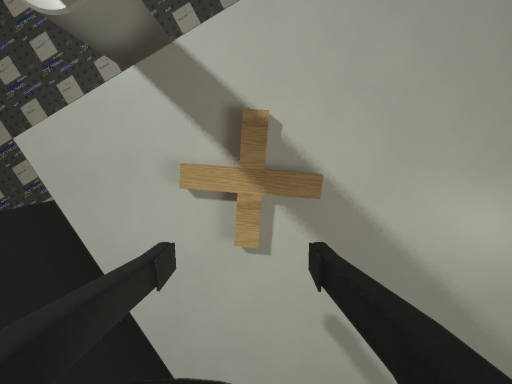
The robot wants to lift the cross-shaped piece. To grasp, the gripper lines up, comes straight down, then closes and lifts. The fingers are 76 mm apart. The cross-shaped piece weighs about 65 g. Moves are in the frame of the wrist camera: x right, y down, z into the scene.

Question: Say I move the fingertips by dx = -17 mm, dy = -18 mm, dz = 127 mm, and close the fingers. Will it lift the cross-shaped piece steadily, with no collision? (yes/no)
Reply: yes
